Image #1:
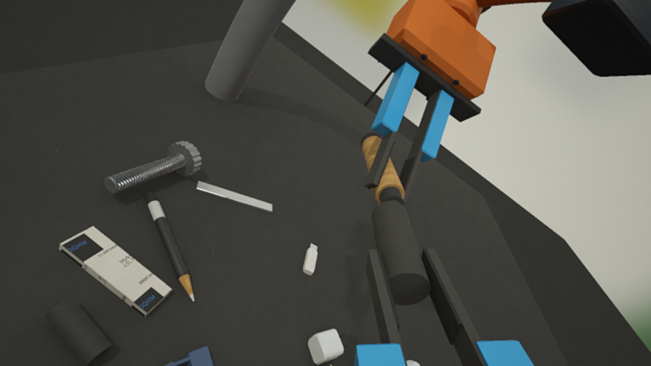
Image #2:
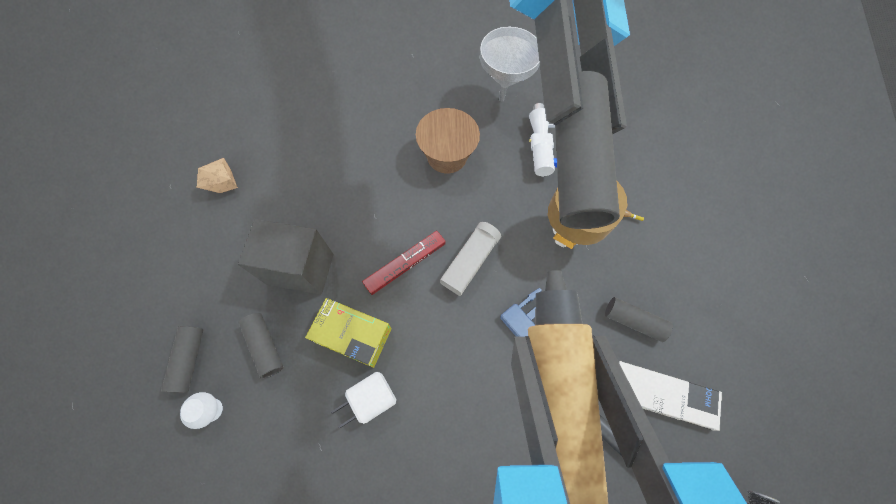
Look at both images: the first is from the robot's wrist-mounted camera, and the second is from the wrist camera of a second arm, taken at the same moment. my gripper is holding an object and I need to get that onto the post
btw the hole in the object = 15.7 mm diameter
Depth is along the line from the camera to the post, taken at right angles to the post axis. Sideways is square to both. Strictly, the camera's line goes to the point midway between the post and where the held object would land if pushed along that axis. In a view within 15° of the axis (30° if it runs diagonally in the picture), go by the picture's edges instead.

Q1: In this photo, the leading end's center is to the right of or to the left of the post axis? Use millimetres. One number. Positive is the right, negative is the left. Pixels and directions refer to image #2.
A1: +12.6

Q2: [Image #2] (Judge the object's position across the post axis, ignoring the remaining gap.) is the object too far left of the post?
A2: no

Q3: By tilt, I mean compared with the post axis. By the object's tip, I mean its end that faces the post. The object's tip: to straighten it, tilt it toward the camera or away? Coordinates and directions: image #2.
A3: Away, by 2.0°.

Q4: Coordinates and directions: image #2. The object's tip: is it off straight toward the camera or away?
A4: Toward, by 2.0°.

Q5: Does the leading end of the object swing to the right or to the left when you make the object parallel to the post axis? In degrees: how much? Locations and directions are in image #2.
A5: 1.7° right

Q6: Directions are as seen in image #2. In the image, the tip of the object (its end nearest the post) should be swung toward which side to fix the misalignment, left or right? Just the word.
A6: right
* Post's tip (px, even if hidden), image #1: (395, 211)
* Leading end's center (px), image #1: (389, 214)
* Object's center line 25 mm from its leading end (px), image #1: (396, 245)
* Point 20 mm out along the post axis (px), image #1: (402, 231)
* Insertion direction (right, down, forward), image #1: [0.00, -0.50, 0.87]
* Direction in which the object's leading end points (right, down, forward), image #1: [0.05, -0.50, 0.87]
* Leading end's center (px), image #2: (589, 220)
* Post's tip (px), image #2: (554, 271)
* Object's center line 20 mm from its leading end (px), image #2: (585, 166)
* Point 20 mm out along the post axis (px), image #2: (550, 215)
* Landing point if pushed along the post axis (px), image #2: (594, 269)
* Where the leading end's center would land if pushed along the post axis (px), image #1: (383, 198)
